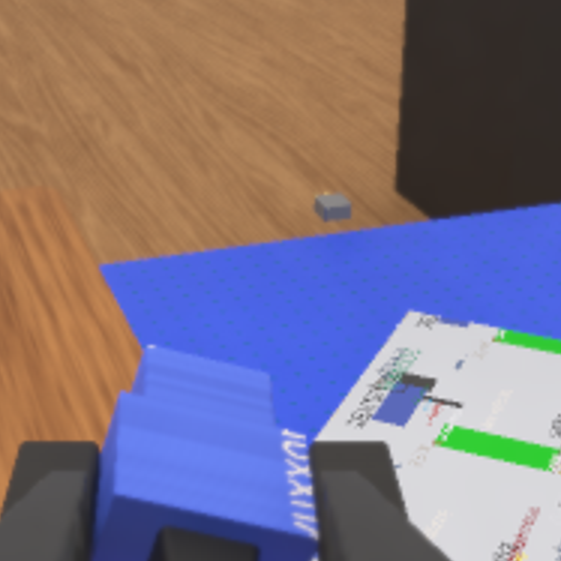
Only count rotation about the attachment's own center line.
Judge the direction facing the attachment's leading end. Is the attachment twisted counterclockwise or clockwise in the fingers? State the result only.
Counterclockwise
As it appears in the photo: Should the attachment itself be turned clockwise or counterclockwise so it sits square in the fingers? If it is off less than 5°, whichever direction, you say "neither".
Counterclockwise
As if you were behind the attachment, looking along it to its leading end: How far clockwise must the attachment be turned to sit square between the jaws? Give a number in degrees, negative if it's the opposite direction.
-16
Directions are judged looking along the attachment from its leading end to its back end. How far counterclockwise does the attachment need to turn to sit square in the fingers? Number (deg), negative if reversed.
-16
